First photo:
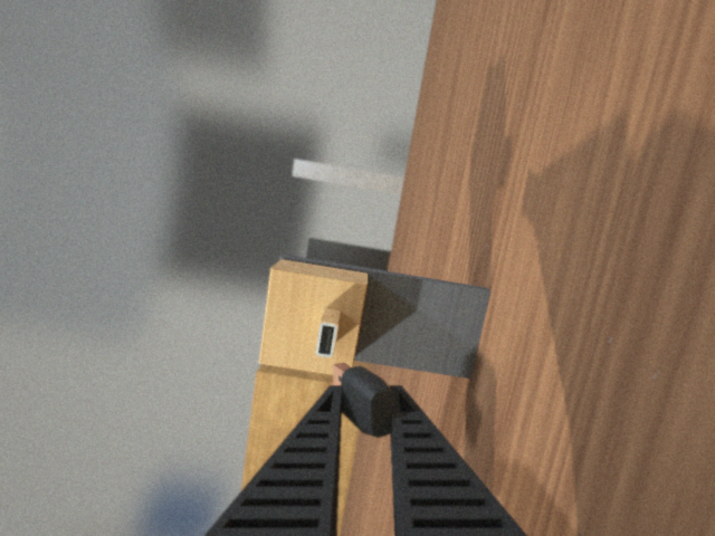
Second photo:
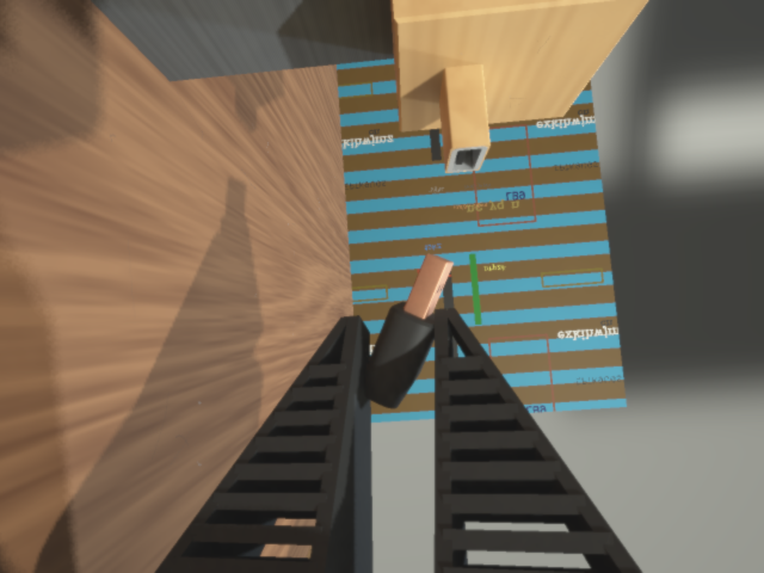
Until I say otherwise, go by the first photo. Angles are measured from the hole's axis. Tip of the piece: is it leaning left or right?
Left.

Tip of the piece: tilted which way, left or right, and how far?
26° to the left

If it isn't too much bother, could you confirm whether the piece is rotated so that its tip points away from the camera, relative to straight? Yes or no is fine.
Yes

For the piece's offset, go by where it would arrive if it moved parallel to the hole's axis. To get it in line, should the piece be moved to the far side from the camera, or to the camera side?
To the camera side, 4.7 mm.

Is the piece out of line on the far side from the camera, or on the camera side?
On the far side from the camera, 4.7 mm.

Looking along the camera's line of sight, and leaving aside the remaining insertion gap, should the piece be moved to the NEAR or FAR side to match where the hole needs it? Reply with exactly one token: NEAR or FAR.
NEAR

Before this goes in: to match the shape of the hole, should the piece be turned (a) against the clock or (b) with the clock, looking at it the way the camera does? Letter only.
b

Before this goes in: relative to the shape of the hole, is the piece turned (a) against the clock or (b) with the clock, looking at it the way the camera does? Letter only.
a

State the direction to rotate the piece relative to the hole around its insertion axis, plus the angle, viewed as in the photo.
clockwise, 10°

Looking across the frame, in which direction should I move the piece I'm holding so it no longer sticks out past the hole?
To the left.
